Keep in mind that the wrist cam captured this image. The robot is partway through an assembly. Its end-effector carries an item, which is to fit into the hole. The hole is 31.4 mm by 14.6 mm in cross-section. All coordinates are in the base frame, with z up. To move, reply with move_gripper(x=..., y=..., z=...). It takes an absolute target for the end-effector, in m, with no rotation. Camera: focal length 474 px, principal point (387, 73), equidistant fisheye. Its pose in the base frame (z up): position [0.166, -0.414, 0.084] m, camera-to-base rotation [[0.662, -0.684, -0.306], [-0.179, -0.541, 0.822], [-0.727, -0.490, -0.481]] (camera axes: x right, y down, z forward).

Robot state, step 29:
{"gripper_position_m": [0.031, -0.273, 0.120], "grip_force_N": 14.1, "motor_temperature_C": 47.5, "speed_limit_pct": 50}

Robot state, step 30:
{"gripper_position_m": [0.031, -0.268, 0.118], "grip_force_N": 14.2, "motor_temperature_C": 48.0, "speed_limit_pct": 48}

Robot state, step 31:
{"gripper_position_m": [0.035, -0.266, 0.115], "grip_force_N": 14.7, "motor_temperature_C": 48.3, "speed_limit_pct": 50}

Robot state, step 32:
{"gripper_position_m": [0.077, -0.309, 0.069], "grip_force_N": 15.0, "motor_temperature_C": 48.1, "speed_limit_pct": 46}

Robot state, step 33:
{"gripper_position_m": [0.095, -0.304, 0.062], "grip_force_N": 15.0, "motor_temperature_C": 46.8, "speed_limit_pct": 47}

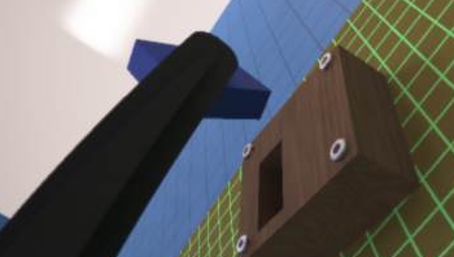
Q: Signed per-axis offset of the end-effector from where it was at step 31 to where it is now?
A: [0.060, -0.038, -0.053]
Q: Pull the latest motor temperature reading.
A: 46.8 C
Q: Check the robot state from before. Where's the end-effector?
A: [0.095, -0.304, 0.062]
